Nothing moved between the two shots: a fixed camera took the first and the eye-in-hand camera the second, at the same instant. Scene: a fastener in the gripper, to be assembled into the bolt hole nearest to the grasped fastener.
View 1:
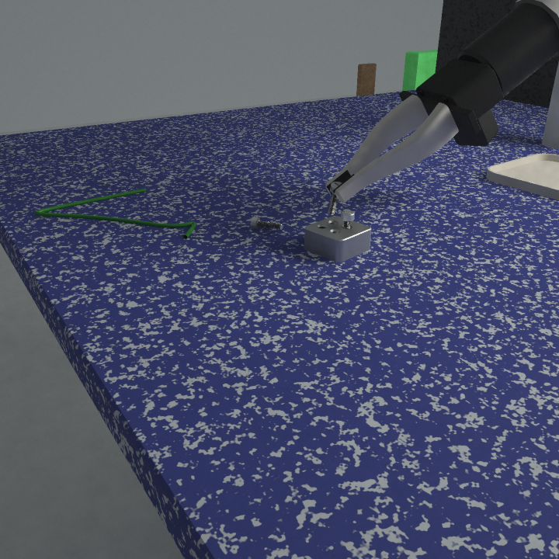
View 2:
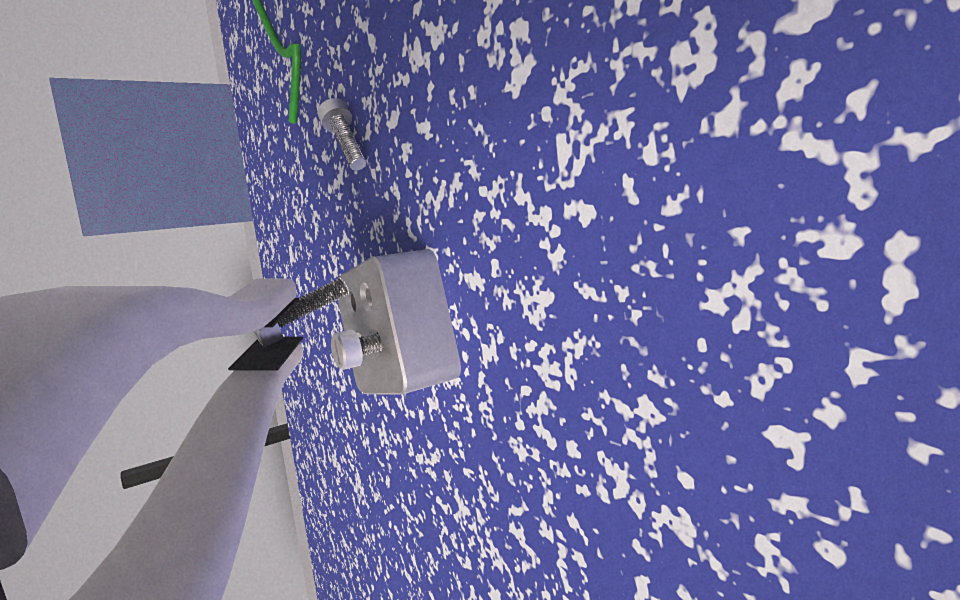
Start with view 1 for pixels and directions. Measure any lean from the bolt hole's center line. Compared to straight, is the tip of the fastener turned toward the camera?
No
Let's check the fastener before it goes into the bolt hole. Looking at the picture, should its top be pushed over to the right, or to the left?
Left
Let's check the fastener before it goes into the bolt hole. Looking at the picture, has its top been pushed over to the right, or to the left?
Right
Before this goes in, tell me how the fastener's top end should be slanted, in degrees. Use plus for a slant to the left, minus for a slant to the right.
+9°
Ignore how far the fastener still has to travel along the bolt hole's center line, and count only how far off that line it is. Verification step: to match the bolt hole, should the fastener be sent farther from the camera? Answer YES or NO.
NO
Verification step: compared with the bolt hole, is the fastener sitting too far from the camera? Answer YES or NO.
YES
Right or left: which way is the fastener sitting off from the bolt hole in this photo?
left
